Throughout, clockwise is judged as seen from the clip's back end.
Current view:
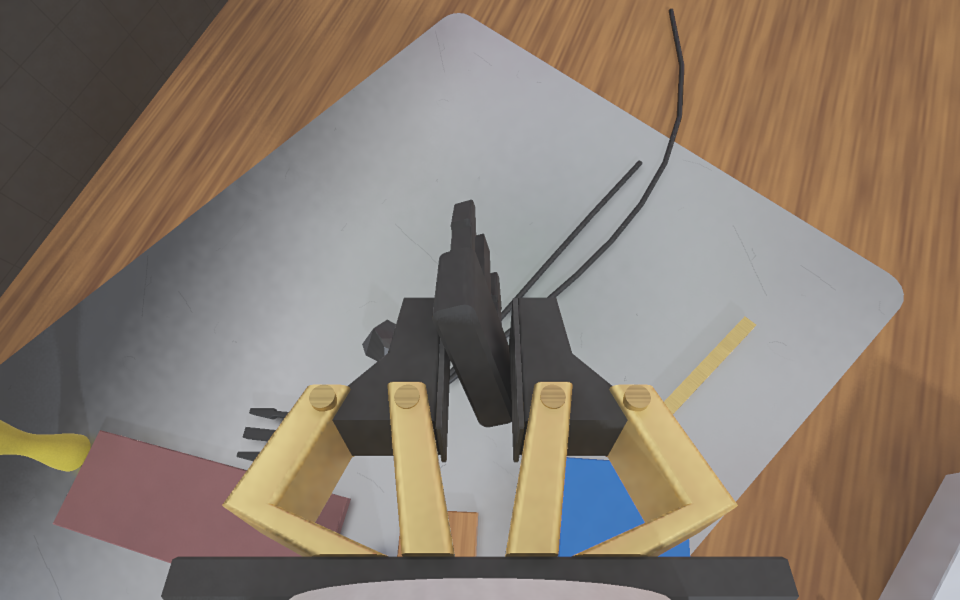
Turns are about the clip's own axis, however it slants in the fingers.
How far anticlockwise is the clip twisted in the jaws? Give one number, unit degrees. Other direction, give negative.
+17
